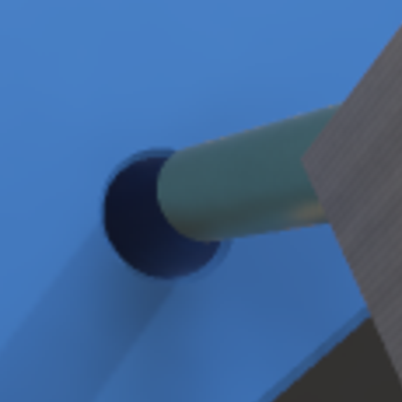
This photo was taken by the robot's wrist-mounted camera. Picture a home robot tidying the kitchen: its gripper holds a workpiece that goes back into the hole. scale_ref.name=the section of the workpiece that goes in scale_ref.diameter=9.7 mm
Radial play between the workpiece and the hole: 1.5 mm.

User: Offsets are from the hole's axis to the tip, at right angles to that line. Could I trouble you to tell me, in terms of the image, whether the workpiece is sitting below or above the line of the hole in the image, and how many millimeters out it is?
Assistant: Above, 1.3 mm
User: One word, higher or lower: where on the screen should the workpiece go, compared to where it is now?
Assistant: lower
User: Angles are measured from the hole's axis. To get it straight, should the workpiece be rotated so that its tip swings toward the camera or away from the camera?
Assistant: Away from the camera
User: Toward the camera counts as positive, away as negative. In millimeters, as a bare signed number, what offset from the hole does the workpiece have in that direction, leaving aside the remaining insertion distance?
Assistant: -2.1
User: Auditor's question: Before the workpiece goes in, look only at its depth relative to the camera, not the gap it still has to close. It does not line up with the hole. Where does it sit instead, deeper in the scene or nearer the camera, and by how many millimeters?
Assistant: Deeper in the scene, 2.1 mm
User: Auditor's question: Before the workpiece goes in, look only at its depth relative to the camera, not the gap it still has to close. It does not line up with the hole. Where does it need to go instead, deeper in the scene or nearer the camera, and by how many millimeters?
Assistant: Nearer the camera, 2.1 mm
